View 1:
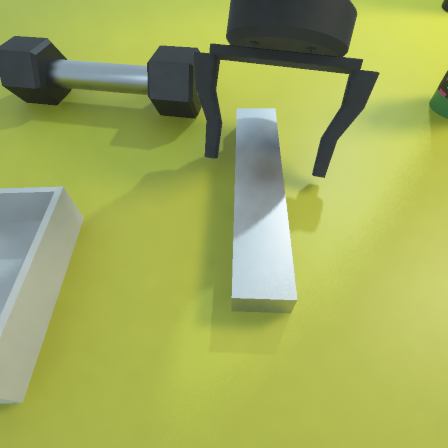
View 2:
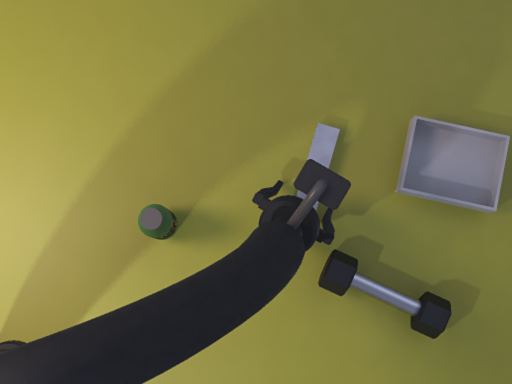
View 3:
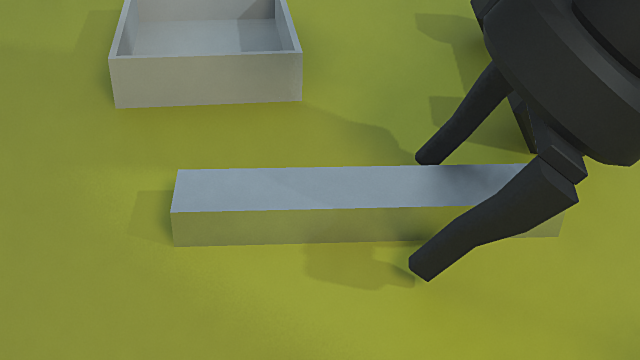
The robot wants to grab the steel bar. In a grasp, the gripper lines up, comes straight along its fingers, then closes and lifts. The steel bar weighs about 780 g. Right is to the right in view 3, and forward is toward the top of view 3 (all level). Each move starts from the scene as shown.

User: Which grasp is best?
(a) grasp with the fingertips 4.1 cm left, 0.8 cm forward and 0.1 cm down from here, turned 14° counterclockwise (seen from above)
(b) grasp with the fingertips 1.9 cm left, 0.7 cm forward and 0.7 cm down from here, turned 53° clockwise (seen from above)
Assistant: (a)

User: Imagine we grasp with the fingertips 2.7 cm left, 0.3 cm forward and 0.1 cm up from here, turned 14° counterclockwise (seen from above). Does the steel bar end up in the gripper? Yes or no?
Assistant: Yes

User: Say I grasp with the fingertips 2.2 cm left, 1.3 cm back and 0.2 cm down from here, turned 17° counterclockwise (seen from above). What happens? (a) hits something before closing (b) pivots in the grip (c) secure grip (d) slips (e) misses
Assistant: c

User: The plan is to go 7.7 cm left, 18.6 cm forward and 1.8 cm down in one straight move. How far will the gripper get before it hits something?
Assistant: About 2.5 cm

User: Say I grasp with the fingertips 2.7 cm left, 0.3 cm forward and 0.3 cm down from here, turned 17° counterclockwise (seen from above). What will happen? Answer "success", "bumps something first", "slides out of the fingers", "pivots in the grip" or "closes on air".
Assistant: success

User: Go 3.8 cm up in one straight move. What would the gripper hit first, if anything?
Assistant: Nothing
